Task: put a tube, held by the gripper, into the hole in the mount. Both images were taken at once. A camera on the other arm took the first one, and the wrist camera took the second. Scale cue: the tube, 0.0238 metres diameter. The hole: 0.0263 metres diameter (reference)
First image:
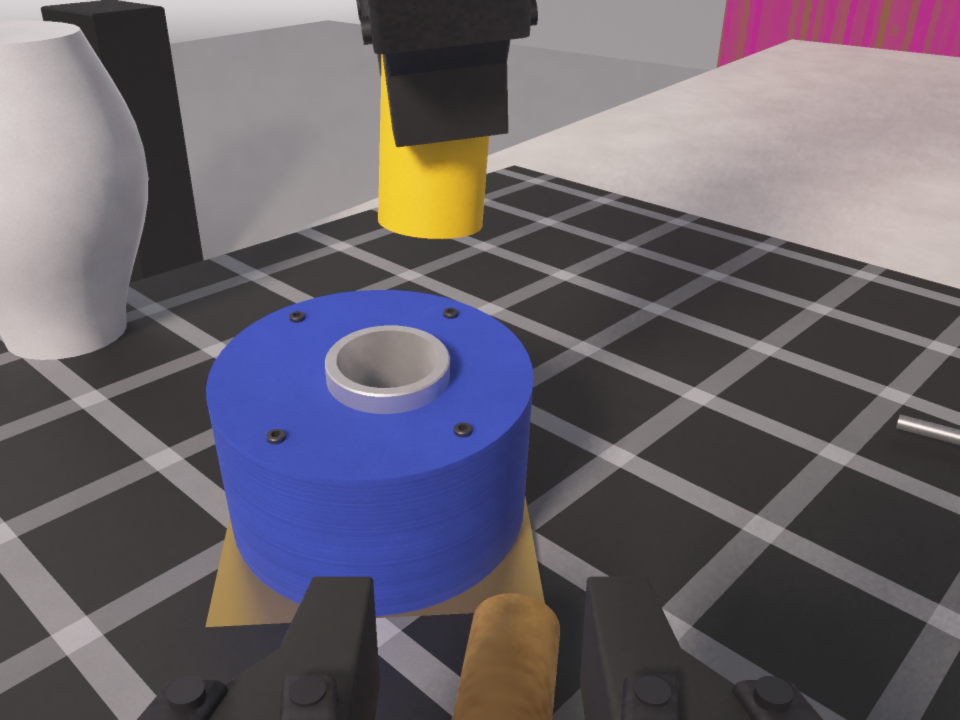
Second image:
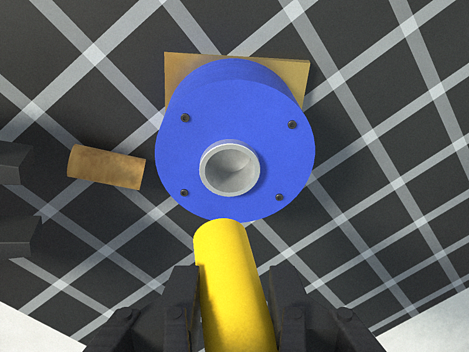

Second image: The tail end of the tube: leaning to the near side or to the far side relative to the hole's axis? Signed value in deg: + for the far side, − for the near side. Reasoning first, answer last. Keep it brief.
Tip at [220, 238]
30 mm back along its center line: [231, 295]
If it were straight, that would be at [220, 292]
The difference has a component of 4.3 px to the far side
At about 1.87 px/mm, that's 4.3 / 1.87 = 2.3 mm
Its tail end leans asin(2.3 / 30) = 4° that way, so its tip points to the near side
Answer: +4
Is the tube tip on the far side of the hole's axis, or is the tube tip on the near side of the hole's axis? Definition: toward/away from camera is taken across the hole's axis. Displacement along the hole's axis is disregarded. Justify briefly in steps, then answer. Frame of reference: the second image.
The second image: tip at [220, 238], hole at [229, 171]
The first image: tip at [430, 222], hole at [387, 357]
Let g be the gap along the axis, d the offset away from the second image's camera, and s the offset to the right in the second image
s ≈ -5.5 mm
In the second image it looks 29.4 mm out along the axis: 0.5 g + 0.87 d + 0.03 s = 29.4
In the first image it looks 30.6 mm out along the axis: 0.83 g + 0.03 d + 0.56 s = 30.6
Solving: g = 40.2 mm, d = 10.9 mm
Answer: Far side
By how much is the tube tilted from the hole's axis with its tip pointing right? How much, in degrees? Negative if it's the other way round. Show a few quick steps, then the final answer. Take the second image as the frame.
Tip at [220, 238]
30 mm back along its center line: [231, 295]
If it were straight, that would be at [220, 292]
The difference has a component of 10.8 px right
At about 2.7 px/mm, that's 10.8 / 2.7 = 4.0 mm
Its tail end leans asin(4.0 / 30) = 8° that way, so its tip points left
Answer: -8
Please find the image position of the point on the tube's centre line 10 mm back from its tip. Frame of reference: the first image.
[432, 178]
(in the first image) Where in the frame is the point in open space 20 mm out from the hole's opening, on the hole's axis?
[384, 290]
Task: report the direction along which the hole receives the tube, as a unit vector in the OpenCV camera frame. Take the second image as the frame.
[-0.04, -0.51, 0.86]
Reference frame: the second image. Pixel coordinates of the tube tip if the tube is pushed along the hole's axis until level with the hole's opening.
[219, 189]
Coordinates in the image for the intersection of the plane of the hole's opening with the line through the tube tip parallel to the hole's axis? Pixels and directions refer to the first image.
[432, 366]
